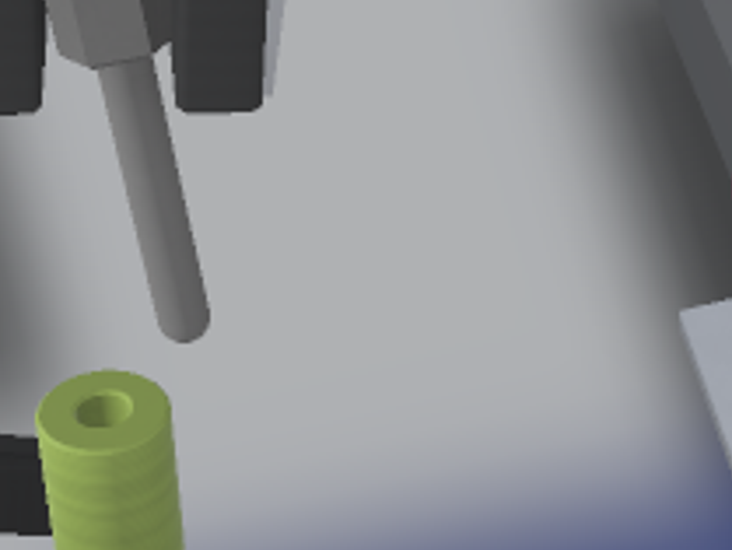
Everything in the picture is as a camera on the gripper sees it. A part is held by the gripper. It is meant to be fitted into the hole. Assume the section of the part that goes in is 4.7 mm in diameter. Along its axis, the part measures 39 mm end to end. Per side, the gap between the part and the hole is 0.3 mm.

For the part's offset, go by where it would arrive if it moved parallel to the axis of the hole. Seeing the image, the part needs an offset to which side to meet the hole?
The left
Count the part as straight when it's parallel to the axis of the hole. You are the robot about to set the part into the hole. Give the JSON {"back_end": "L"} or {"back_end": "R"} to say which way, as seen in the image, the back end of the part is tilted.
{"back_end": "L"}
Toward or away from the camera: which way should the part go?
Away from the camera
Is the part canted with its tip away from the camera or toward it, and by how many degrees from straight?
Tip toward the camera, 4°
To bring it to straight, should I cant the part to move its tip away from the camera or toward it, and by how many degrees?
Tip away from the camera, 4°
